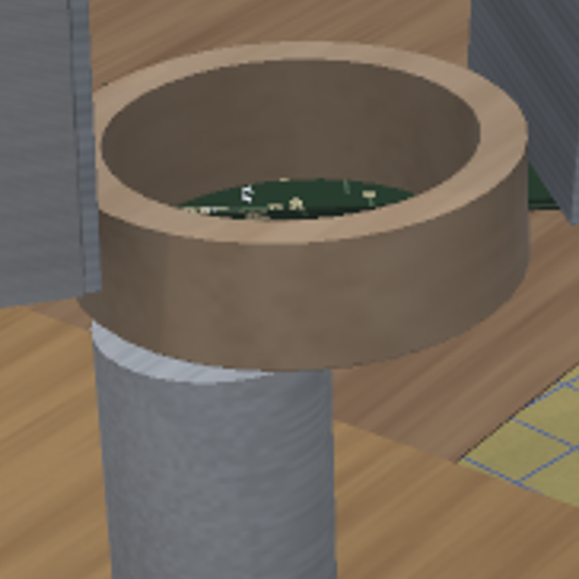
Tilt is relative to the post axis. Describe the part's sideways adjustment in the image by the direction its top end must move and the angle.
Right, 2°
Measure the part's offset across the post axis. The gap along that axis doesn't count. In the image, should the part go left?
Yes
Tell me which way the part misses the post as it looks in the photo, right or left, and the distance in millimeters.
Right, 7.0 millimeters
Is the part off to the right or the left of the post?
It's off to the right.
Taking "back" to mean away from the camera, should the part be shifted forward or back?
back
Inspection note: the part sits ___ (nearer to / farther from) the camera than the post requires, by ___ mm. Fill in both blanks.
Nearer to, 1.9 mm
